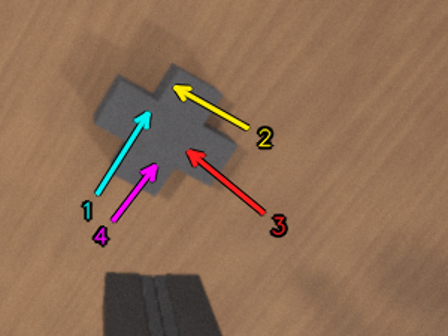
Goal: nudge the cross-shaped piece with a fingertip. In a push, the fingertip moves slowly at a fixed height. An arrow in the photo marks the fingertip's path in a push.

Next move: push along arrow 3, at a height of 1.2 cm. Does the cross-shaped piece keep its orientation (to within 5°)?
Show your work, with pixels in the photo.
The push goes from (262, 212) to (189, 152).
In the photo, it goes mostly left.
The center of mass is at (163, 129).
The push's line passes through the center of mass.
Pushing left, through the center of mass, slides it with almost no turn.
Answer: Yes
